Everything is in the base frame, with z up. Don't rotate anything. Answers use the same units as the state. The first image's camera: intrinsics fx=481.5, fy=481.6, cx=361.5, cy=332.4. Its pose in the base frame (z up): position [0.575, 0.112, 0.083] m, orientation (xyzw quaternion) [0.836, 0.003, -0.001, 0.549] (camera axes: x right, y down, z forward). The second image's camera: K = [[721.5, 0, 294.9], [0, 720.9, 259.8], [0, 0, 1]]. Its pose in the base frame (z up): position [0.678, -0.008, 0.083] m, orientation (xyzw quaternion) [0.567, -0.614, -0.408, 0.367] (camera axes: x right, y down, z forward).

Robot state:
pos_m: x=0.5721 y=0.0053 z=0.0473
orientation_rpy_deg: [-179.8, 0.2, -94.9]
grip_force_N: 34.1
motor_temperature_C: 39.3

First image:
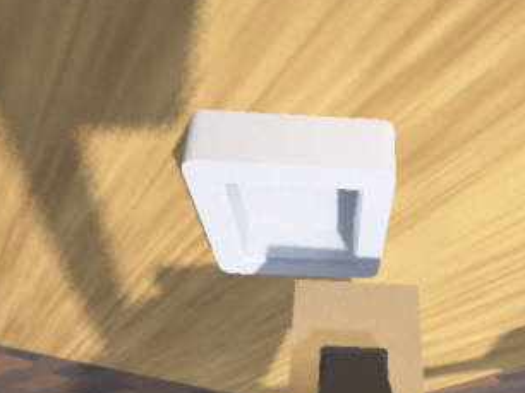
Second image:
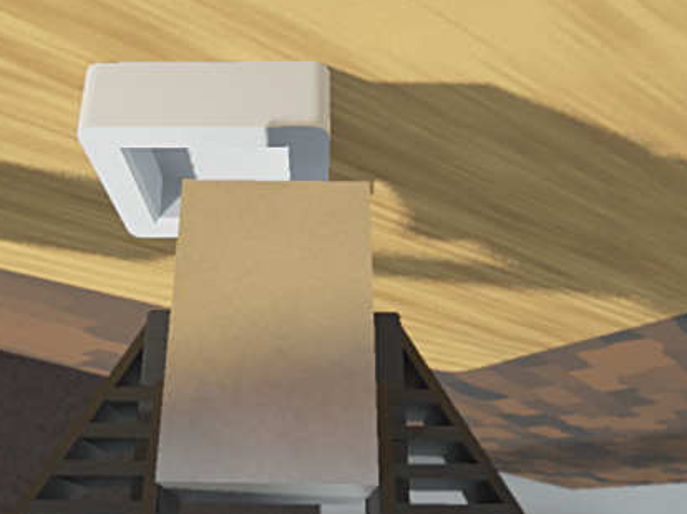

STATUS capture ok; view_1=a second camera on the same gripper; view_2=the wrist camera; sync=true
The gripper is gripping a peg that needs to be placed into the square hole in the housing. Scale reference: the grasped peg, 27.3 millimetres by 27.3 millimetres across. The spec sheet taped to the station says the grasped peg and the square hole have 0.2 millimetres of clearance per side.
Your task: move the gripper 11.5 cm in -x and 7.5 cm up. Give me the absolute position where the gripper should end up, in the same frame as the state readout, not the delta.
x=0.4571 y=0.0053 z=0.1223
